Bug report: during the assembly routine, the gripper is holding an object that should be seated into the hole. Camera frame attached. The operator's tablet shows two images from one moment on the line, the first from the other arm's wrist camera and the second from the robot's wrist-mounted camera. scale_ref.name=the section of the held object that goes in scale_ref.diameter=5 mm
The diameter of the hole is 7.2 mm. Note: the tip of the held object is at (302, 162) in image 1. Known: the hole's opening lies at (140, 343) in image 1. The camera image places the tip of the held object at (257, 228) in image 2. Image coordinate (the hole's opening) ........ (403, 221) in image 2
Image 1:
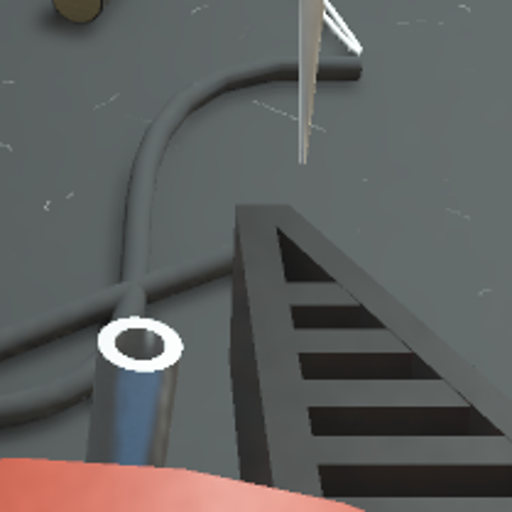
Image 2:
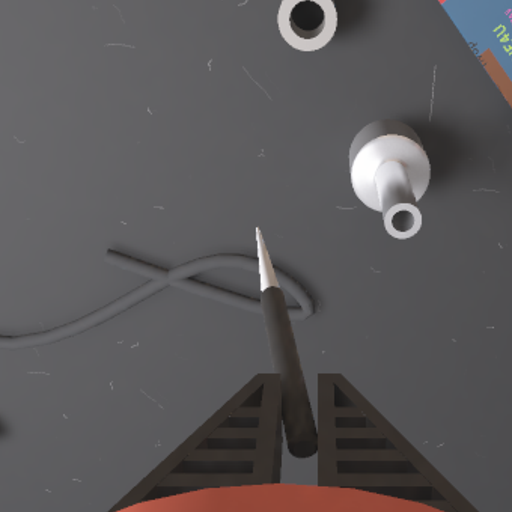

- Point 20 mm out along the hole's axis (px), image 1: (154, 226)
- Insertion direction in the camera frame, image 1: [-0.08, 0.83, 0.55]
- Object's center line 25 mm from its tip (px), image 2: (265, 263)
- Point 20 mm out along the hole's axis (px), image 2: (409, 245)
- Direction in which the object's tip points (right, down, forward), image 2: [-0.15, -0.52, 0.84]
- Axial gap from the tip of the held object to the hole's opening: 7.7 mm
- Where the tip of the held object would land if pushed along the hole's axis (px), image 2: (259, 219)
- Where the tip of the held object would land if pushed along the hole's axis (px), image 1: (295, 203)
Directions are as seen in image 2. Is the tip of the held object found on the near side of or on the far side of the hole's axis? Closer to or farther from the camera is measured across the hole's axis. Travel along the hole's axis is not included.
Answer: Near side
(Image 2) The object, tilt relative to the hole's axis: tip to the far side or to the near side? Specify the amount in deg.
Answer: 2.3° to the near side
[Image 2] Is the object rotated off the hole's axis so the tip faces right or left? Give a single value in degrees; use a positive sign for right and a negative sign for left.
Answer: -8.3
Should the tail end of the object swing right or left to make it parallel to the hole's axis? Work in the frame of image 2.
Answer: Left
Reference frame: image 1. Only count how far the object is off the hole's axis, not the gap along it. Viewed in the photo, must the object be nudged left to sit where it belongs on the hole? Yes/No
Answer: Yes
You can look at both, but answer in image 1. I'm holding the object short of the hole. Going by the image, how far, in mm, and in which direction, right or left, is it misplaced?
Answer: 19.5 mm, right
